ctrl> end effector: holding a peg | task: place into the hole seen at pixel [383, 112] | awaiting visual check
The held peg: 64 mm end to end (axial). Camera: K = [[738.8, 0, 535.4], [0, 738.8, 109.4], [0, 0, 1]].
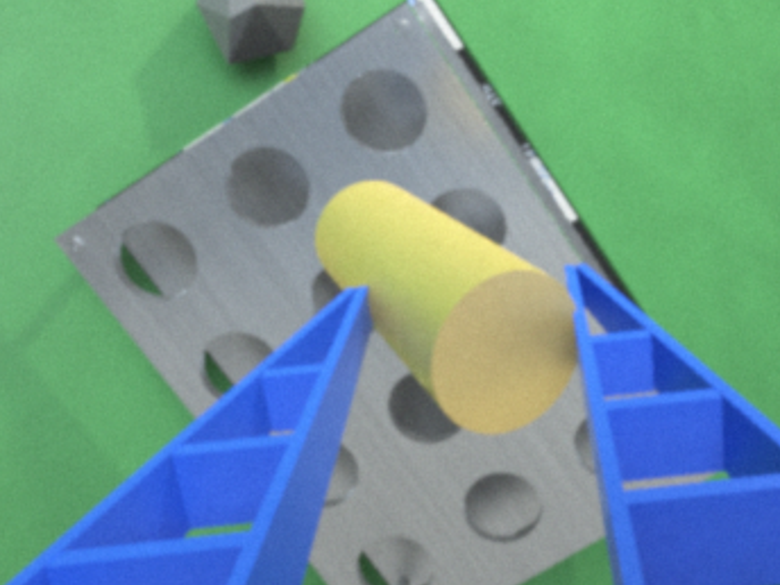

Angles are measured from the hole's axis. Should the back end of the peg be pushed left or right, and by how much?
Left, 29°
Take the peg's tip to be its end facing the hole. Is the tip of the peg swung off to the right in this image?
No.
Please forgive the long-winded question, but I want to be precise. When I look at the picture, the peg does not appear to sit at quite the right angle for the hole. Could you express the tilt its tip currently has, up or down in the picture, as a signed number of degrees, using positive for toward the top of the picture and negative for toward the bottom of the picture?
-3°
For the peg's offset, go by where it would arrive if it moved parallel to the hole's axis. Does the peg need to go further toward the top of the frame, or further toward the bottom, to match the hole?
Further toward the top
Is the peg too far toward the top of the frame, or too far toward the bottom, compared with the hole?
Too far toward the bottom
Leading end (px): (369, 233)
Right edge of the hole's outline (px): (426, 112)
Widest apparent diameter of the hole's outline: 88 px
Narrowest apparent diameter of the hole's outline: 84 px
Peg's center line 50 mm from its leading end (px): (467, 315)
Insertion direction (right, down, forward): [0.01, -0.17, 0.98]
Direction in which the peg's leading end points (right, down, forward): [-0.49, -0.10, 0.87]
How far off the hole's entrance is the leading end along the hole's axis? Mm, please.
Can't tell exactly at this size: about 64 to 89 mm. A closer look would settle it.
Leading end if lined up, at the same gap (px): (299, 182)
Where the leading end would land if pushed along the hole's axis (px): (428, 146)
